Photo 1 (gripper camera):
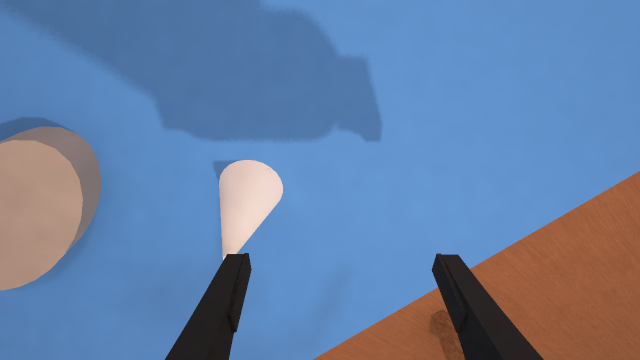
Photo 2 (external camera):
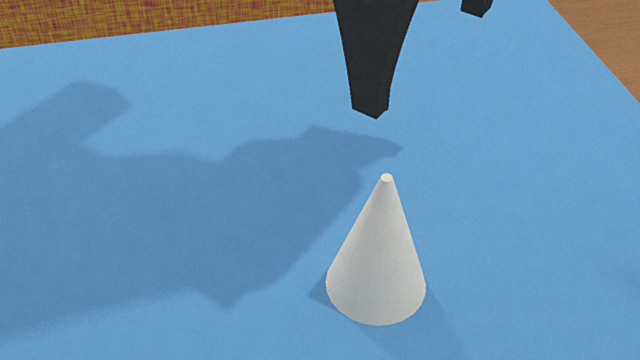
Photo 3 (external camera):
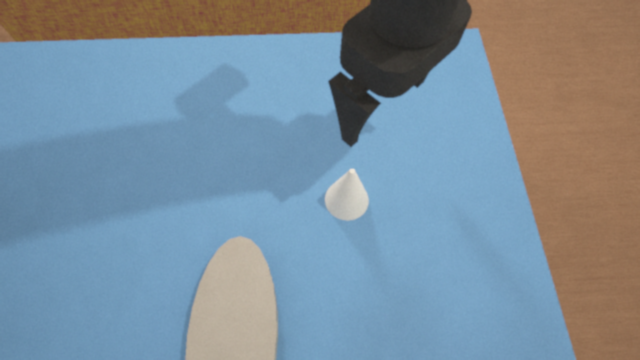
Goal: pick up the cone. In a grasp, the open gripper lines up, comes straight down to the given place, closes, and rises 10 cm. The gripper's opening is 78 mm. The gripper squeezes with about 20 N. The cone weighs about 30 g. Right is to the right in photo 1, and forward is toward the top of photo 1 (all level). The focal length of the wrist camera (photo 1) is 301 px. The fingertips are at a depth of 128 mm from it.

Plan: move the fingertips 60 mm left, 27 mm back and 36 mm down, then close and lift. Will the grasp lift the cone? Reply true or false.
false
